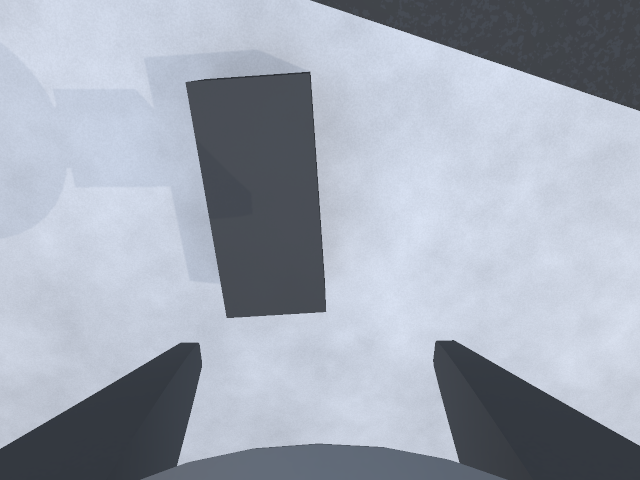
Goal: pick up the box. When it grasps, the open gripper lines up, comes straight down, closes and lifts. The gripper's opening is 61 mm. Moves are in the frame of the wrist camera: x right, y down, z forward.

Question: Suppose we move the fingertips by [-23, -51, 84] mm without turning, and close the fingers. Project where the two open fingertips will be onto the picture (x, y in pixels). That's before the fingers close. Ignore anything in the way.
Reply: [202, 193] and [335, 192]

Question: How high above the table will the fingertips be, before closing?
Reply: 13 mm

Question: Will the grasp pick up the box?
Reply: Yes.

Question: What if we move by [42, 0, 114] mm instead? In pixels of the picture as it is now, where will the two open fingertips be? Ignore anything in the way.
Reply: [341, 295] and [456, 295]

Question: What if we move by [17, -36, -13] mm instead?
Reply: [259, 214] and [522, 212]

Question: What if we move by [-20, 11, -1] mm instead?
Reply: [123, 396] and [359, 394]
